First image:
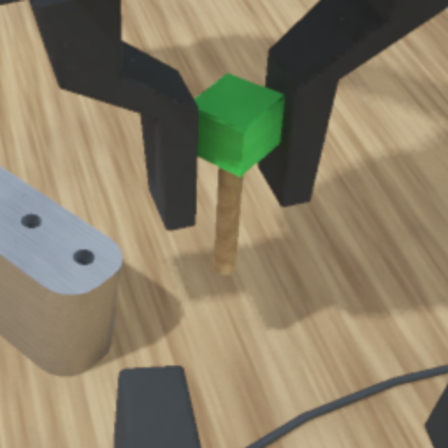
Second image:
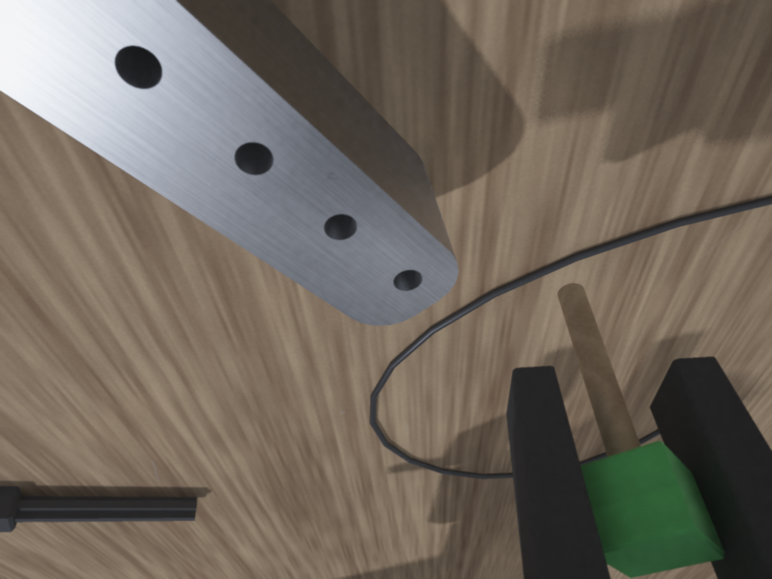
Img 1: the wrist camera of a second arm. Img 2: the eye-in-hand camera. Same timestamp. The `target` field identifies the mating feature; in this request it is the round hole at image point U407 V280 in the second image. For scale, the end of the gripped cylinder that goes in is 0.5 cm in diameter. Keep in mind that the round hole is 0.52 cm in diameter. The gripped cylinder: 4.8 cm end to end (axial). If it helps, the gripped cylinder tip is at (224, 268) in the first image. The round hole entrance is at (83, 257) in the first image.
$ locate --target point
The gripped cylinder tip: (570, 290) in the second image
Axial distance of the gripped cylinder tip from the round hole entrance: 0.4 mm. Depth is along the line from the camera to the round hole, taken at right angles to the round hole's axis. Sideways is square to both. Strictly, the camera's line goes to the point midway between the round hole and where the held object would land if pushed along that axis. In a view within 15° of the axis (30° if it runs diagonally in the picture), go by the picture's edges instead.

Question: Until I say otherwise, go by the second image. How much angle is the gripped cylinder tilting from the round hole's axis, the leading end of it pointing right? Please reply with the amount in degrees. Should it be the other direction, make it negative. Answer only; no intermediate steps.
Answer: 7

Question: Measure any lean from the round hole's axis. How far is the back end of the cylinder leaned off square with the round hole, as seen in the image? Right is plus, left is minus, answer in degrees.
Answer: -7°

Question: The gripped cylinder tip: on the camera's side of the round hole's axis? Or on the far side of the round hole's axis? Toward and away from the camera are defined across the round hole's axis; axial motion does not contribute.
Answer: Far side

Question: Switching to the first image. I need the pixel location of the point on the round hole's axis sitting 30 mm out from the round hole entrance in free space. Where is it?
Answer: (92, 157)

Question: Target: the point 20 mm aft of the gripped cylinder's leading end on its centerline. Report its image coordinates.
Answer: (228, 205)

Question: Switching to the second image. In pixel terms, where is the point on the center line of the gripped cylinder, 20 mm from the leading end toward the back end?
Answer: (599, 378)

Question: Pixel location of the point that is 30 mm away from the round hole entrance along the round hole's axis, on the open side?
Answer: (444, 432)

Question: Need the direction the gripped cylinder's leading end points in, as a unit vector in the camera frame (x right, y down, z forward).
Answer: [-0.01, -0.73, 0.69]

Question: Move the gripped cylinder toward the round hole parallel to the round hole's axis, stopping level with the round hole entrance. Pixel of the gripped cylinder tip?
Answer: (569, 288)

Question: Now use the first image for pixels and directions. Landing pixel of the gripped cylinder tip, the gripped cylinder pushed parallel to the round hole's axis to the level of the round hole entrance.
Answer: (224, 269)

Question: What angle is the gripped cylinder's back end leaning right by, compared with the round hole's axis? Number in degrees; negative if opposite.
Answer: -7

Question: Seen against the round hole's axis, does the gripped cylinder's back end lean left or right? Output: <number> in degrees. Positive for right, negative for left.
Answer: -7
